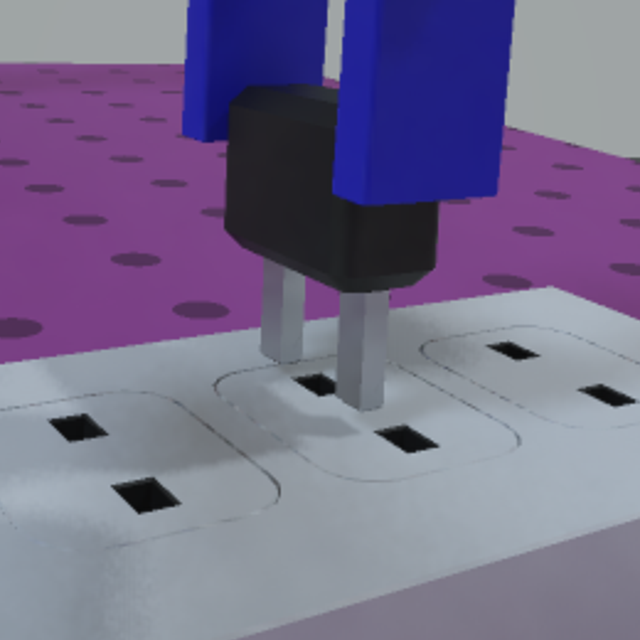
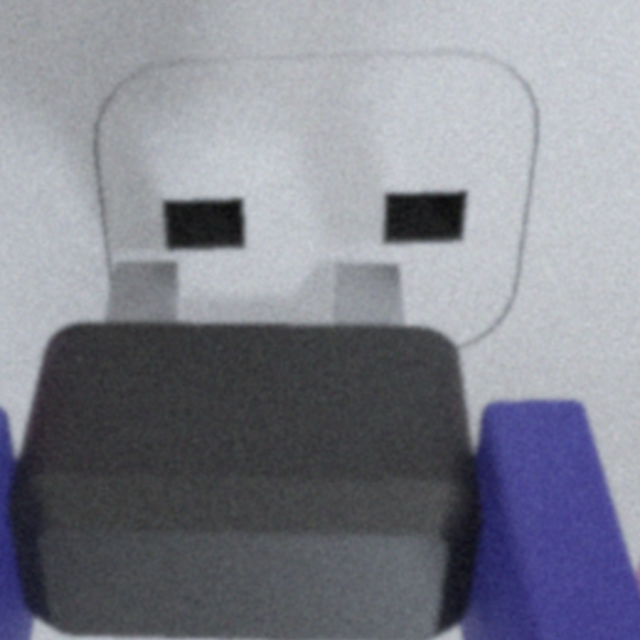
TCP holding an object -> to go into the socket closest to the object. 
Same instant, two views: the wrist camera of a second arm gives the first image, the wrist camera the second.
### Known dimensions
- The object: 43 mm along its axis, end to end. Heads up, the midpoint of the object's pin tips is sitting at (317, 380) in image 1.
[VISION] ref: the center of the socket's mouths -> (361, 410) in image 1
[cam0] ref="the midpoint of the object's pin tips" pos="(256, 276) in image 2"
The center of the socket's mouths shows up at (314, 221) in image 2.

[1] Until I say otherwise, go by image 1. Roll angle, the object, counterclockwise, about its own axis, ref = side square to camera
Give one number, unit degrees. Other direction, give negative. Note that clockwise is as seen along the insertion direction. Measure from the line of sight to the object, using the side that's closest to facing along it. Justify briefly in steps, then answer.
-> Across its tip, its midline runs from (306, 382) to (328, 378)
Square to the camera, that would run from (304, 380) to (330, 381)
So it's rolled about 33° counterclockwise
Answer: 33

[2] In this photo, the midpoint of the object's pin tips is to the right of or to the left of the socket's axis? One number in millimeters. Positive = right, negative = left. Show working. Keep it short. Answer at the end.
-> Tip at (317, 380), socket at (361, 410)
Gap along the axis ≈ 3.1 mm
Pushed straight in, it lands at (316, 400)
Its miss has a component of 45.6 px left
Scale that way ≈ 6.67 px/mm
Offset = 45.6 / 6.67 = 6.8 mm
Answer: -6.8

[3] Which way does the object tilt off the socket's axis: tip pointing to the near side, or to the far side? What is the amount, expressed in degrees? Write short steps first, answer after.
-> If it were straight, the object would be seen about 69° from end-on
It's seen about 71° from end-on
Its back end leans 71 - 69 = 2° to the far side, so its tip points to the near side
Answer: near side, 2 deg

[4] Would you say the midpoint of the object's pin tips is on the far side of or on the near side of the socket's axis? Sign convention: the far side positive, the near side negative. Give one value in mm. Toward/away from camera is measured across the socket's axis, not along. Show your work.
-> Image 1: tip at (317, 380), socket at (361, 410)
Image 2: tip at (256, 276), socket at (314, 221)
Let g be the gap along the axis, d the offset away from image 1's camera, and s the offset to the right in image 1
s ≈ -6.8 mm
In image 1 it looks 3.7 mm out along the axis: 0.93 g + 0.38 d + 0.01 s = 3.7
In image 2 it looks 4.8 mm out along the axis: 0.51 g - 0.56 d - 0.65 s = 4.8
Solving: g = 3.2 mm, d = 2.2 mm
Answer: 2.2
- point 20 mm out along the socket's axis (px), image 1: (371, 280)
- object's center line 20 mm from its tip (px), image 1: (323, 251)
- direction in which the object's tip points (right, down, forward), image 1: [-0.04, 0.99, 0.13]
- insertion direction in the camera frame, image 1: [-0.06, 0.99, 0.16]
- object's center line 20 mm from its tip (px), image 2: (250, 400)
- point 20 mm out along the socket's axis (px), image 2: (324, 339)
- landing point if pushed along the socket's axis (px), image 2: (256, 259)
